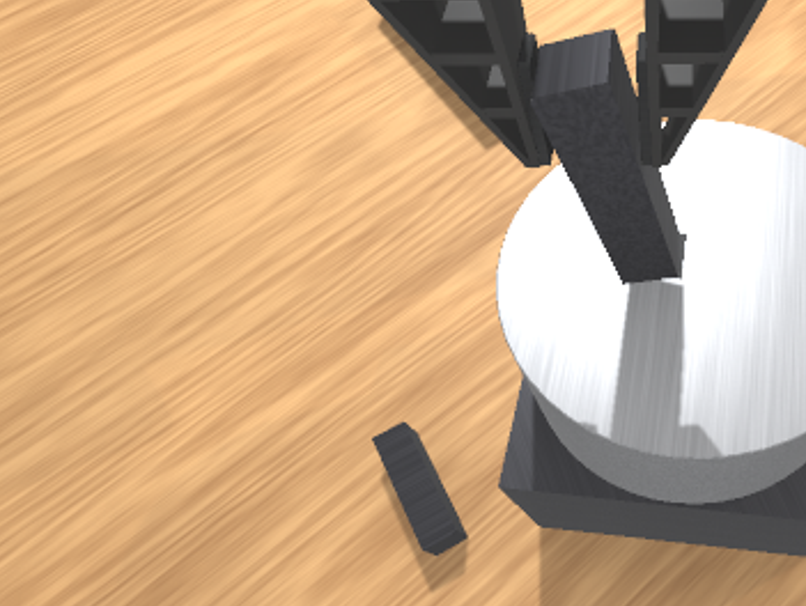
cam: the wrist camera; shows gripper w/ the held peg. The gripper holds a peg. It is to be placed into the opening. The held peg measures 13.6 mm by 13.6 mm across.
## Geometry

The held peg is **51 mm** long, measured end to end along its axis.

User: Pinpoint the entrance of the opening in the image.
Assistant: (656, 253)
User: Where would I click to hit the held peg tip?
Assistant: (651, 258)
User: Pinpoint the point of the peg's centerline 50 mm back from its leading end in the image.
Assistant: (575, 71)
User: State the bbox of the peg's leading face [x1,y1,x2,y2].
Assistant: [625, 233, 677, 283]
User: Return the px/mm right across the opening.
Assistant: 3.9
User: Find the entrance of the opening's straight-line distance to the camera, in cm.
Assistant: 15.5 cm
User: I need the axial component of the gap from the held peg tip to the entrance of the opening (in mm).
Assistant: 7.1 mm
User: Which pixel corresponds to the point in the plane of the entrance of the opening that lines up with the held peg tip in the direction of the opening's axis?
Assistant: (652, 275)
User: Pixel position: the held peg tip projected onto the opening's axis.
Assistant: (655, 235)
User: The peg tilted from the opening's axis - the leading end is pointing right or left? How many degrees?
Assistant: Right, 13°
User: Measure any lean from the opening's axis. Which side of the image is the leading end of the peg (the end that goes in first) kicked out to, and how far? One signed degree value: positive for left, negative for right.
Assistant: -13°
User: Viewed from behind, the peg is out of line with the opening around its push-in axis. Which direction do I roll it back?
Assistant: Clockwise
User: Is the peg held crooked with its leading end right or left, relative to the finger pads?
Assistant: Right
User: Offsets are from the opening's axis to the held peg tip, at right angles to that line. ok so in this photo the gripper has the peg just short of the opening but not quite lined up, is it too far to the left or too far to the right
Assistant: too far to the left
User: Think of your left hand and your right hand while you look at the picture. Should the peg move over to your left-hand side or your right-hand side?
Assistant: It should move over to the right-hand side.
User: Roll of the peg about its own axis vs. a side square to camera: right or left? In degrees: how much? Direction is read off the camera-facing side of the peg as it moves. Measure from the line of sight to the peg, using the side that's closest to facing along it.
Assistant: Left, 19°
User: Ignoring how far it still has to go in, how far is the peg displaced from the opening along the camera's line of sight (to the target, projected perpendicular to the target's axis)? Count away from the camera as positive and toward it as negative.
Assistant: -6.8 mm
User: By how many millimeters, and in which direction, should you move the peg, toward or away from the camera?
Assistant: 6.8 mm away from the camera
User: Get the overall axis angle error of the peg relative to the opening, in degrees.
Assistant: 13°
